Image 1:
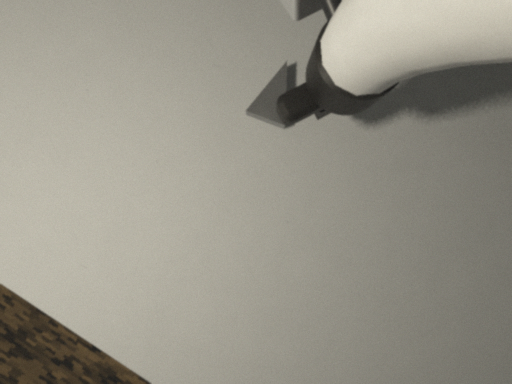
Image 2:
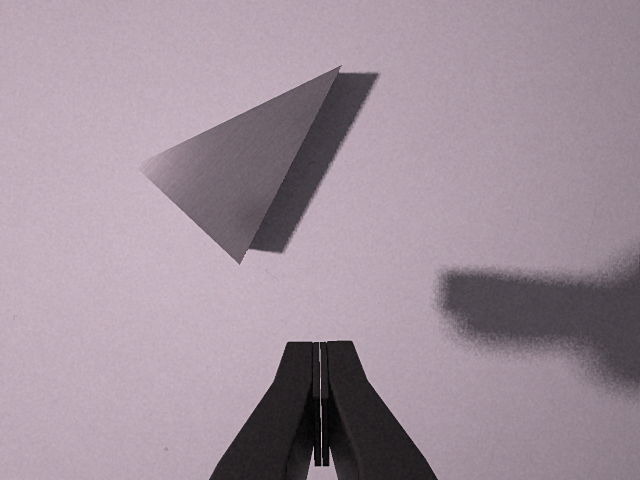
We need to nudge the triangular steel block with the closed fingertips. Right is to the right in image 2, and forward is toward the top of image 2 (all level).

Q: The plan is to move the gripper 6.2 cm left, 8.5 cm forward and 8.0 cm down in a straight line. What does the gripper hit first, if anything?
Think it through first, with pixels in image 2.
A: Path of the gripper's tip: (320, 371) to (171, 81)
Height above the table: 7.8 cm to -0.2 cm
After 9.5 cm, a finger hits the triangular steel block at (206, 167).
Answer: The triangular steel block
